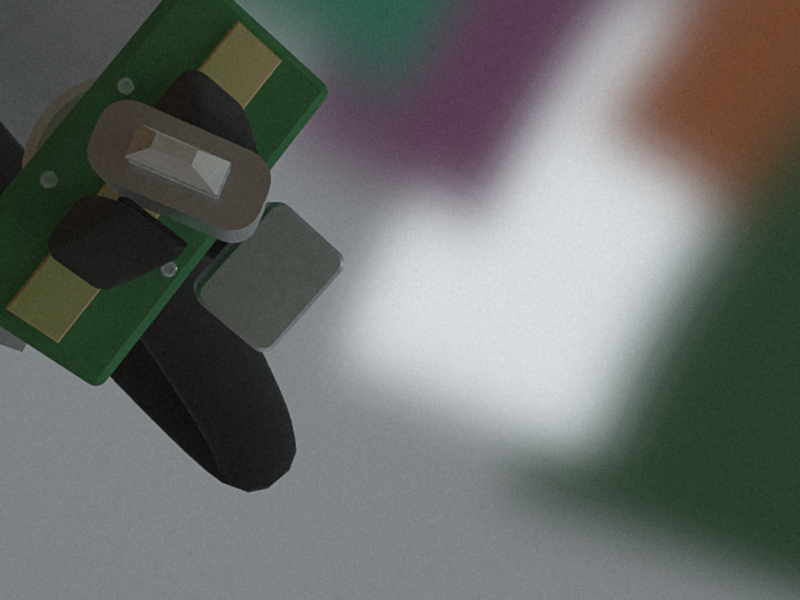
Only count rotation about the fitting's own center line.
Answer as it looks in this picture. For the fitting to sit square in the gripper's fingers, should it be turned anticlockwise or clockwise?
clockwise
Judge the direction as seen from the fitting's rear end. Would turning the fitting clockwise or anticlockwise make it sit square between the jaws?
anticlockwise
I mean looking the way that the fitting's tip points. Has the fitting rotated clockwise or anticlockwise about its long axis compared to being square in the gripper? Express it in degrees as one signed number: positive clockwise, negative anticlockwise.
+14
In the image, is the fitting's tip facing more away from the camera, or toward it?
toward
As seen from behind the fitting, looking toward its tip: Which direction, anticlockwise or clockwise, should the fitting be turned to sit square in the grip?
anticlockwise
